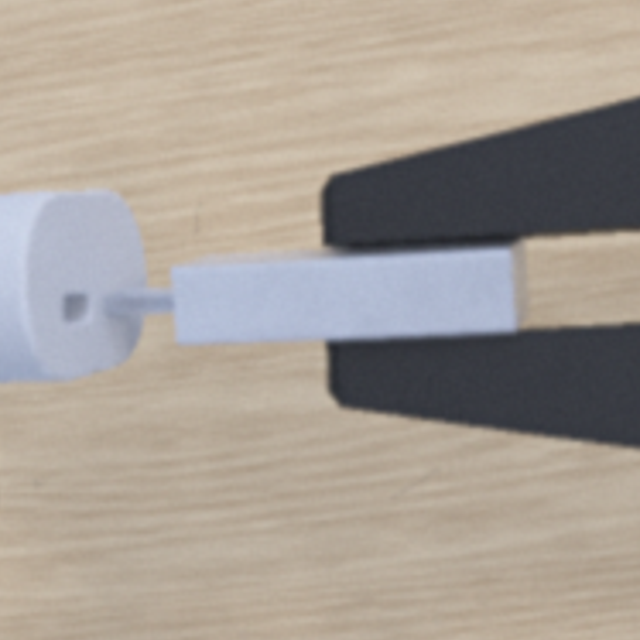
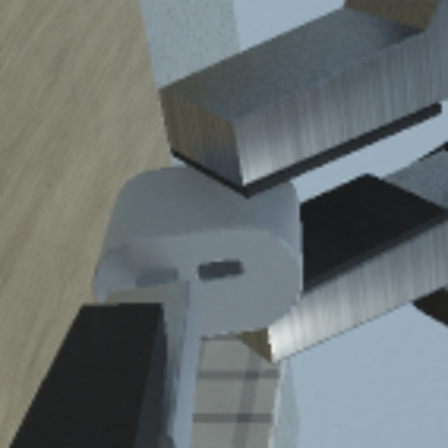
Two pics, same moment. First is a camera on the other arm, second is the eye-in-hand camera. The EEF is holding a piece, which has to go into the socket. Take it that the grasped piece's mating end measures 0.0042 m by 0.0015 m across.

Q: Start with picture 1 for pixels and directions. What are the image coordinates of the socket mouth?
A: (78, 307)
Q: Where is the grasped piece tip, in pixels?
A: (114, 302)
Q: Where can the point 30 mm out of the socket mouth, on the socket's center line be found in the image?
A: (528, 287)
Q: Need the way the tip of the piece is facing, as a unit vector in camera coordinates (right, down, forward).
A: [-0.96, 0.07, 0.29]
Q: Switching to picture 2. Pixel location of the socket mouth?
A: (219, 270)
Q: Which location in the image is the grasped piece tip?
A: (159, 277)
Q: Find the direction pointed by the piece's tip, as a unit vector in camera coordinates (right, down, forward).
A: [0.01, -0.44, 0.90]
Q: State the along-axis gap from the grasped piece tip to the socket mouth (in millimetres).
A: 0 mm
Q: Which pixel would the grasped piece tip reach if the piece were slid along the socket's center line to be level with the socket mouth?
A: (159, 276)
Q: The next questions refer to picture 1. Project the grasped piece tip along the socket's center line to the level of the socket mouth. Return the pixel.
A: (112, 302)
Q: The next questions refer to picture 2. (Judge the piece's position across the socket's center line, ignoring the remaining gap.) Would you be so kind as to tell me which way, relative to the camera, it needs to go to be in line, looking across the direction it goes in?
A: Toward the camera
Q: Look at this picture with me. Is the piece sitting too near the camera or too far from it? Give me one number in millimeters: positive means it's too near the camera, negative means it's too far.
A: -2 mm
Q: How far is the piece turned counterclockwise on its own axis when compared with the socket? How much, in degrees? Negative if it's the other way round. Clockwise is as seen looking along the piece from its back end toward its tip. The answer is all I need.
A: +3
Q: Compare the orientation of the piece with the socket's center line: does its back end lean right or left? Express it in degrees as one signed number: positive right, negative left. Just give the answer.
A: 0
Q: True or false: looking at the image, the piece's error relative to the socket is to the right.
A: False
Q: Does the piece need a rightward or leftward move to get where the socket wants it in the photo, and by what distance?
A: Rightward, 6 mm
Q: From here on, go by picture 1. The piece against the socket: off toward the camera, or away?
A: away
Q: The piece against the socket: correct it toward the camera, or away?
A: toward the camera
